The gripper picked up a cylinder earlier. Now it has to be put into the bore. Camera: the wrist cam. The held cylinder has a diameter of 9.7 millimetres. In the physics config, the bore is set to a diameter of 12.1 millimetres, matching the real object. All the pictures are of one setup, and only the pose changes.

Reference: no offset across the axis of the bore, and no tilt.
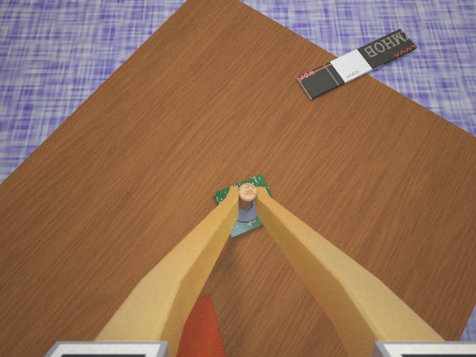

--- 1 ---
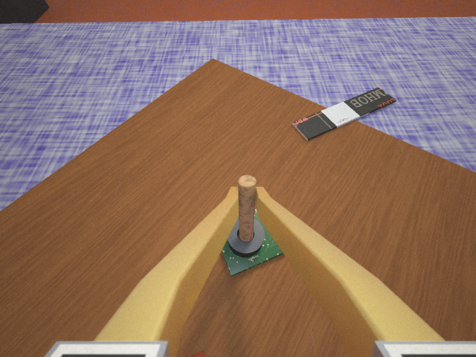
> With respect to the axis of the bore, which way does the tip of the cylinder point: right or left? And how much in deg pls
Right, 2°

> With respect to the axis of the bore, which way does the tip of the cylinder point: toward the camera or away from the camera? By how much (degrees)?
Toward, 18°

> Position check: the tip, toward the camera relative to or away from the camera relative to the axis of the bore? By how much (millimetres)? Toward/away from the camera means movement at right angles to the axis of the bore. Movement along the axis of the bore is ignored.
Toward, 1.9 mm

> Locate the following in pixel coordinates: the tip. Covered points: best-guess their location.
(246, 236)

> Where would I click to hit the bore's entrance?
(245, 233)

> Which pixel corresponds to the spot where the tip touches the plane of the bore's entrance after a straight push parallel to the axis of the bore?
(246, 236)

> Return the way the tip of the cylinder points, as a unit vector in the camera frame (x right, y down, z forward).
[0.01, 0.76, 0.65]
